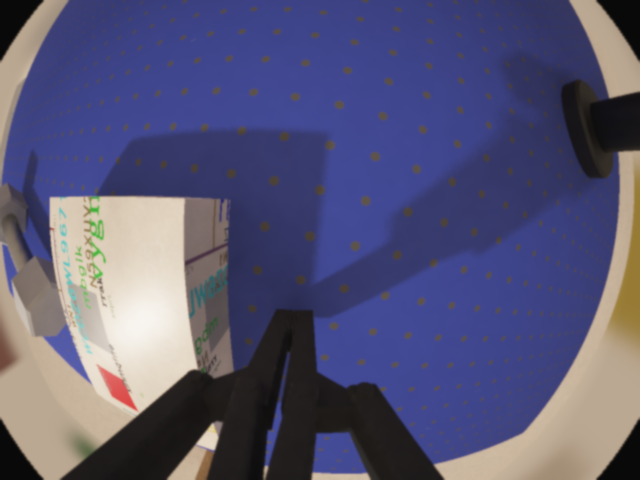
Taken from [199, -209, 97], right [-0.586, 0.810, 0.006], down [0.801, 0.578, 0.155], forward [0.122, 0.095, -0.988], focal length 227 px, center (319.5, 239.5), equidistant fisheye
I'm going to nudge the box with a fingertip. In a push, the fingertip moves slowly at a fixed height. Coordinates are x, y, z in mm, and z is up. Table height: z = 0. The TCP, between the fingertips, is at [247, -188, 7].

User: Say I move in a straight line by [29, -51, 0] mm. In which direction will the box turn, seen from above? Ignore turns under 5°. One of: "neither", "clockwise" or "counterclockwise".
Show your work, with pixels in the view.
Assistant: The push goes from [294, 321] to [180, 300].
In the view, it goes mostly left.
The center of mass is at [133, 325]. Projected to the push's height, it's at [146, 316].
The push's line passes above the center of mass.
Pushing left, above the center of mass, turns it counterclockwise.
Answer: counterclockwise
